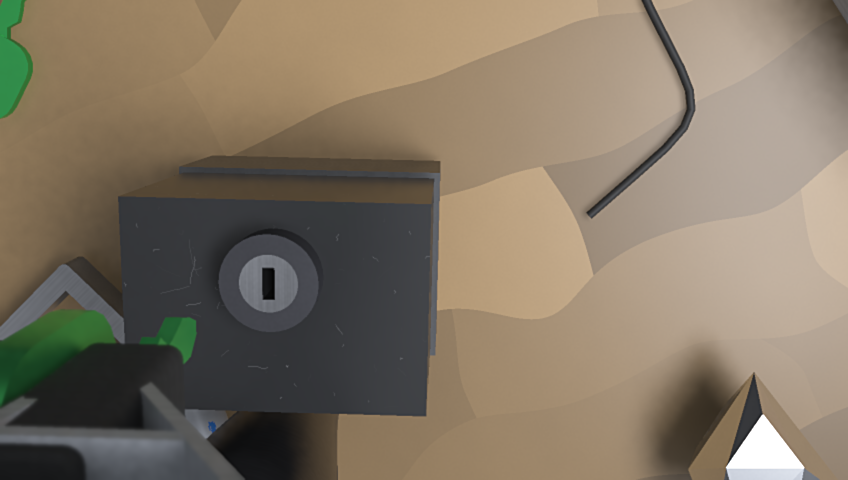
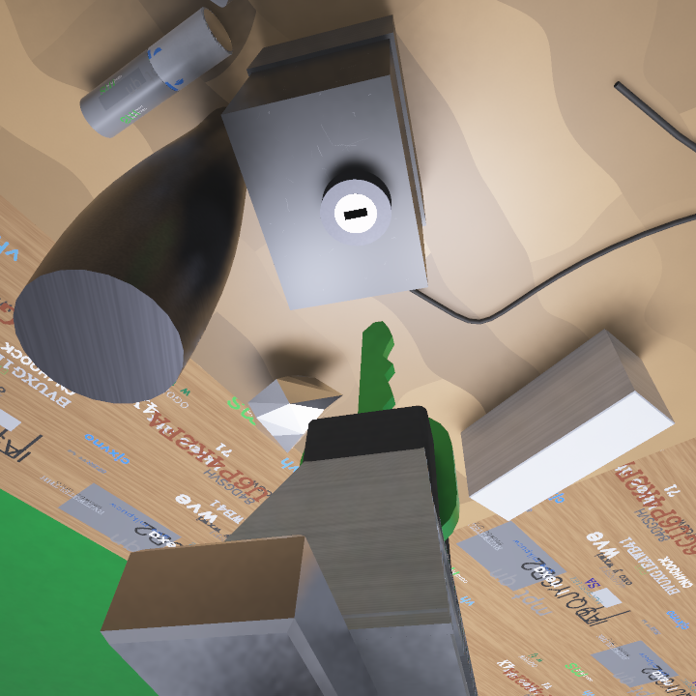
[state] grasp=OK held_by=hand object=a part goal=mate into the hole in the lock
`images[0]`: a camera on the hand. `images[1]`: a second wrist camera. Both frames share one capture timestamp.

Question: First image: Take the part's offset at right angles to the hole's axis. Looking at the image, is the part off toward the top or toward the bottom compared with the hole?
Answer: It's off toward the top of the image.

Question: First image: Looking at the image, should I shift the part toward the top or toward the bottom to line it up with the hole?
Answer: Shift it toward the bottom of the image.

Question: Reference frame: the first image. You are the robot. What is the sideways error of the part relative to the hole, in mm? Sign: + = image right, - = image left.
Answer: +0.7 mm

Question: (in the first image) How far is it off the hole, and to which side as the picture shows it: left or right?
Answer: 0.7 mm to the right
